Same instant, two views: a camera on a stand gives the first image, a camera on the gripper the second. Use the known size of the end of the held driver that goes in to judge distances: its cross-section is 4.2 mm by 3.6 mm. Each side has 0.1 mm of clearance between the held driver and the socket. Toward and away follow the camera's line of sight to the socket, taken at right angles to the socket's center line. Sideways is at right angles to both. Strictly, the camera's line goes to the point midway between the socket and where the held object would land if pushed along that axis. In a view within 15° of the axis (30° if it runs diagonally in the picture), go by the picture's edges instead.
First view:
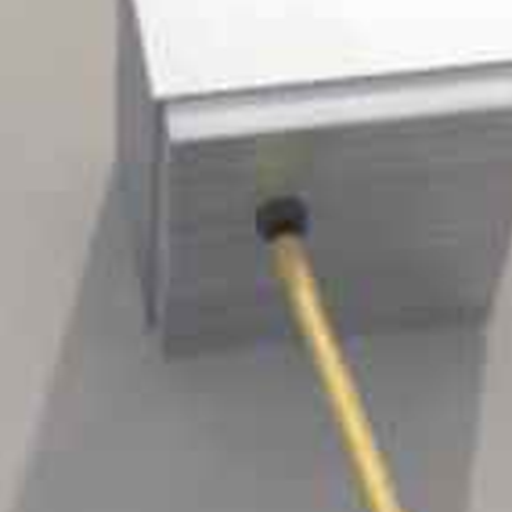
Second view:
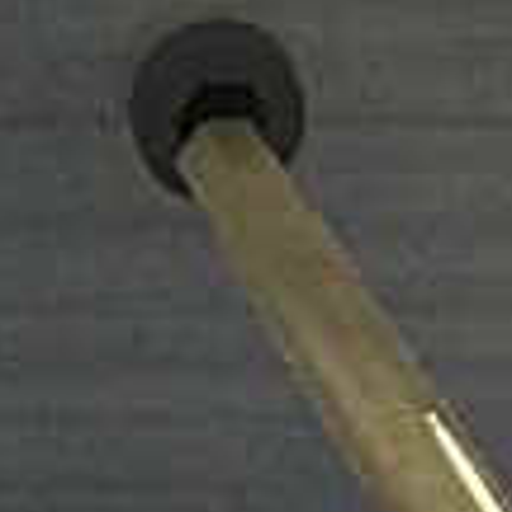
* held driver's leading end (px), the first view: [284, 241]
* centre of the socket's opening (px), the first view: [283, 228]
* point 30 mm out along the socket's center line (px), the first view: [321, 397]
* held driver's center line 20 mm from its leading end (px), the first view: [325, 351]
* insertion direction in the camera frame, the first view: [-0.13, -0.85, 0.51]
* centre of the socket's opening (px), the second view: [221, 123]
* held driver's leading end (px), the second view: [220, 157]
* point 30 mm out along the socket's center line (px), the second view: [324, 407]
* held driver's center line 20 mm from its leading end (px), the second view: [343, 348]
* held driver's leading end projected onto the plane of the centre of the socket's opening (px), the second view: [215, 142]
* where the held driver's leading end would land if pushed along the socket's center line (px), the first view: [281, 231]
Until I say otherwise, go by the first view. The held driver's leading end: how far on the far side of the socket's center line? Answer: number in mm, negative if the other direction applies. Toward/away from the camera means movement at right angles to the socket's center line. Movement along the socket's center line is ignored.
1
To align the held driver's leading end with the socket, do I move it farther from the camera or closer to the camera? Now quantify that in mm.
1 mm closer
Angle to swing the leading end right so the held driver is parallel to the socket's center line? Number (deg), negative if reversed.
6
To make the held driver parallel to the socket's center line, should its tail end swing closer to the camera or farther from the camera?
closer
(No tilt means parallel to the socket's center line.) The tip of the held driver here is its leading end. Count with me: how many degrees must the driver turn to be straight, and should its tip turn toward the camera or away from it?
2 degrees, away from the camera.
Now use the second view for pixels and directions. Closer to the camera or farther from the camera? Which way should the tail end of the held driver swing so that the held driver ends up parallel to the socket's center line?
closer
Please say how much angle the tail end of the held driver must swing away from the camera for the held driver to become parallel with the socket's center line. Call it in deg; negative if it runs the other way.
-4
